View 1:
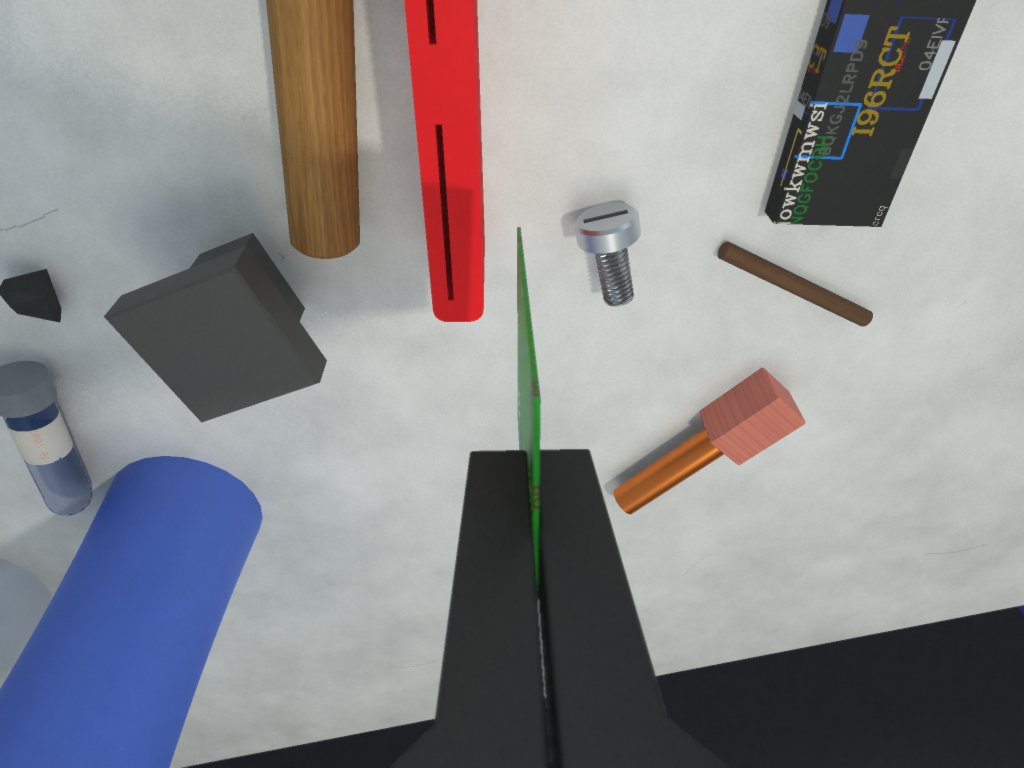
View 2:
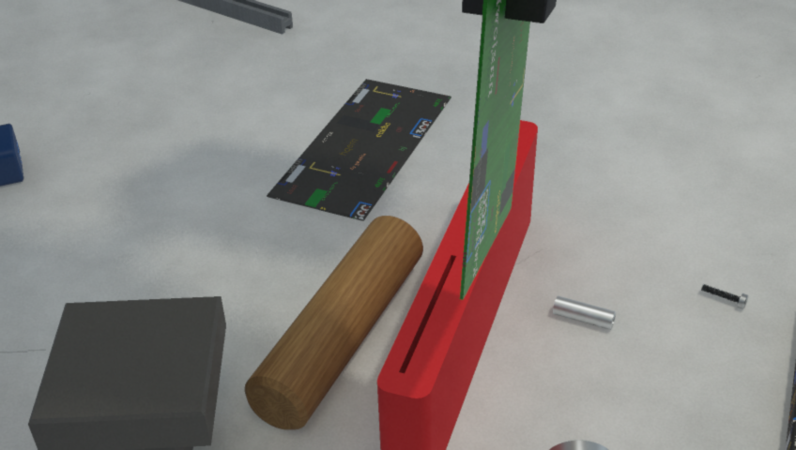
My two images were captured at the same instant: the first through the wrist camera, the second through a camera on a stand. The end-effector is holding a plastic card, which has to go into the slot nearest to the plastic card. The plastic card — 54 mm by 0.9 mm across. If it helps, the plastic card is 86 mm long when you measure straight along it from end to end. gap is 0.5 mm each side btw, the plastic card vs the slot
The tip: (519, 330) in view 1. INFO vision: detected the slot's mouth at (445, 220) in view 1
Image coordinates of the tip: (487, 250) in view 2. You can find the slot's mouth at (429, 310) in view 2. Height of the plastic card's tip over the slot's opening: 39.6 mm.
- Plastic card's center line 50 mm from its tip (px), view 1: (526, 432)
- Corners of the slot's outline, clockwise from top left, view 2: (450, 255), (456, 257), (405, 372), (399, 370)

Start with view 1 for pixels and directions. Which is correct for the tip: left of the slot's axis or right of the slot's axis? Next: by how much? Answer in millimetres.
Right, 21.1 mm

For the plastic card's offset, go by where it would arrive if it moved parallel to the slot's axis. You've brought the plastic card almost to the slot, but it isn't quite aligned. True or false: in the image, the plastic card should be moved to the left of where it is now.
True
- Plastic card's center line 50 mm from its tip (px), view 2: (503, 76)

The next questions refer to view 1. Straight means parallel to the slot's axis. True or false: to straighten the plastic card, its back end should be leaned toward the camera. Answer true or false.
false
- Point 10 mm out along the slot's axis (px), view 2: (429, 286)

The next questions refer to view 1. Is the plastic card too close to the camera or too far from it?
Too far

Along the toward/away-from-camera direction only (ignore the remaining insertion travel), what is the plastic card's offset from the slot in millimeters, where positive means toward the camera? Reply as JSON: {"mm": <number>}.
{"mm": -11.0}
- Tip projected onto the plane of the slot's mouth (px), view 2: (482, 352)
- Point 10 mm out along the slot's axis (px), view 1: (443, 235)

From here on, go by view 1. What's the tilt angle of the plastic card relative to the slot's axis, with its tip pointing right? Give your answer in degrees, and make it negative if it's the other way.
1
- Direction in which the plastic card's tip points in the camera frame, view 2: [-0.04, 0.88, 0.47]
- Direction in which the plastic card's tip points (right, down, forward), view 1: [-0.02, -0.46, 0.89]
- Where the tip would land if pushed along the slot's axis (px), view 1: (515, 256)

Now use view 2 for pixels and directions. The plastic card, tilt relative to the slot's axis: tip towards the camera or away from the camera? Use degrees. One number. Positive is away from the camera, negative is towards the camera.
-11

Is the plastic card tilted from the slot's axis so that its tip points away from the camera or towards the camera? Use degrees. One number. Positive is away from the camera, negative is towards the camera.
-11
